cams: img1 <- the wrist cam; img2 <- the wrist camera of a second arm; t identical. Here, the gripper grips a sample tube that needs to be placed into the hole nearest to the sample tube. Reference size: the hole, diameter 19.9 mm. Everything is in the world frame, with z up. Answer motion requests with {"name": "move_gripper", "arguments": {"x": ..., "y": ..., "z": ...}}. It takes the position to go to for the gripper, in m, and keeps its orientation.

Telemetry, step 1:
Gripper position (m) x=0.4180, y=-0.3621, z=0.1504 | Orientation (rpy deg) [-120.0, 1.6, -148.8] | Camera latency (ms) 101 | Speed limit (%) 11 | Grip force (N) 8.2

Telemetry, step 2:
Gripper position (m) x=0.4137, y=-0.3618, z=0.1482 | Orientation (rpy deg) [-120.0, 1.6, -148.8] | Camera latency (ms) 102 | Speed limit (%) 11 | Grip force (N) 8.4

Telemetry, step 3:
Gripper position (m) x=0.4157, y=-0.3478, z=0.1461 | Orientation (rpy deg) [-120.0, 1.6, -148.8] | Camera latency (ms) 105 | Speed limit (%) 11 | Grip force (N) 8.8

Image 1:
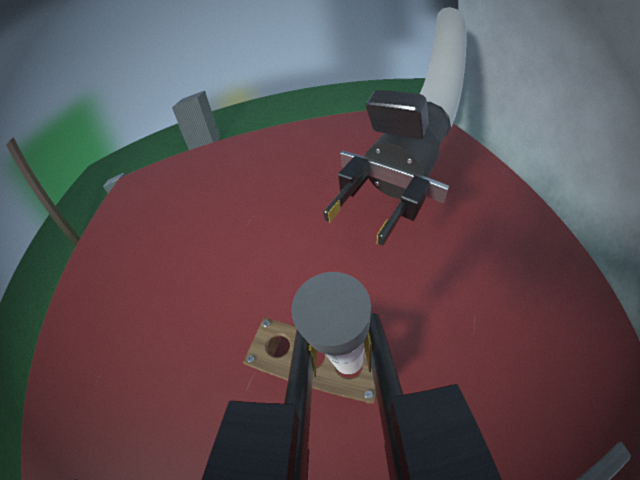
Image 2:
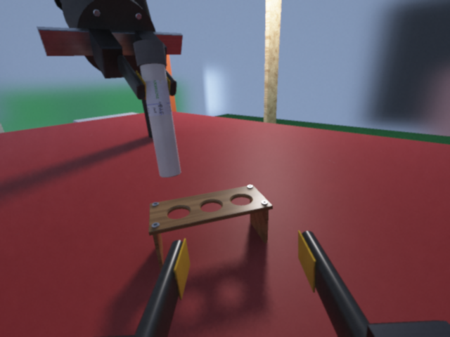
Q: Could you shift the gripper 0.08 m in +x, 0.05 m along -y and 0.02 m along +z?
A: {"name": "move_gripper", "arguments": {"x": 0.4957, "y": -0.3978, "z": 0.1661}}
